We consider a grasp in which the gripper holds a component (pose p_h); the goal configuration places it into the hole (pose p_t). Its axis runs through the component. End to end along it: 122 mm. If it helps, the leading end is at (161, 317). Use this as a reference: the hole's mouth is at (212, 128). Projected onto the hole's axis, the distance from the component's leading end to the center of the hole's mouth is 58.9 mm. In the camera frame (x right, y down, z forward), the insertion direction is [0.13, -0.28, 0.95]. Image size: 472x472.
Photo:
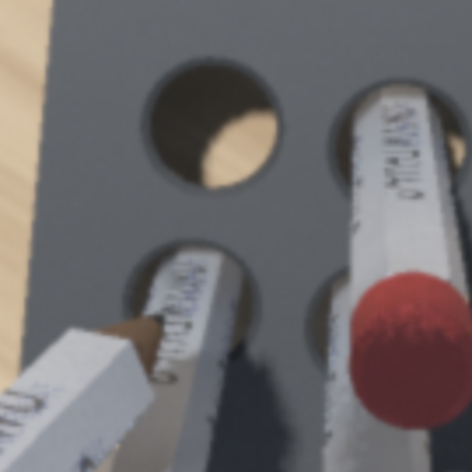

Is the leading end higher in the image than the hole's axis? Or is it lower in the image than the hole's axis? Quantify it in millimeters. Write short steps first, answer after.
Leading end at (161, 317), hole at (212, 128)
Gap along the axis ≈ 58.9 mm
Pushed straight in, it lands at (204, 175)
Its miss has a component of 47.5 px down in the image
Scale that way ≈ 8.68 px/mm
Offset = 47.5 / 8.68 = 5.5 mm
Answer: 5.5 mm lower

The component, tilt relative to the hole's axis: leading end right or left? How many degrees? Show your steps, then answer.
Leading end at (161, 317)
30 mm back along its center line: (55, 426)
If it were straight, that would be at (128, 424)
The difference has a component of 73.3 px left
At about 12.89 px/mm, that's 73.3 / 12.89 = 5.7 mm
Its rear end leans asin(5.7 / 30) = 11° that way, so its leading end points right
Answer: 11° right

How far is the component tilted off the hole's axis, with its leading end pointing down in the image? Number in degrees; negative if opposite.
-1
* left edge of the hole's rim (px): (149, 126)
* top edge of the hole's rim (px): (213, 65)
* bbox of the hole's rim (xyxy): [149, 65, 275, 189]
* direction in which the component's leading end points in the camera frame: [0.31, -0.28, 0.91]
